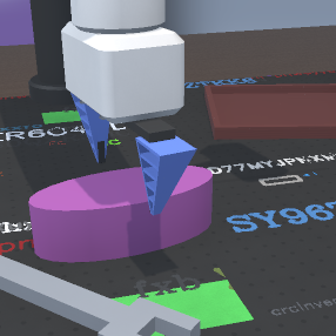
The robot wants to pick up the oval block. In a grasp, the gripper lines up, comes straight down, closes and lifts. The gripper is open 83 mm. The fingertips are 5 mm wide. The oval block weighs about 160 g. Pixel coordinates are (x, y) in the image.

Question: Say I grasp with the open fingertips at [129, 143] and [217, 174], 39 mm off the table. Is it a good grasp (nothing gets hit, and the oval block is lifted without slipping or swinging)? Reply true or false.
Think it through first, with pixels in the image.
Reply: Way in: clear.
Between the pads: nothing. They close 4 mm short of it.
Answer: false
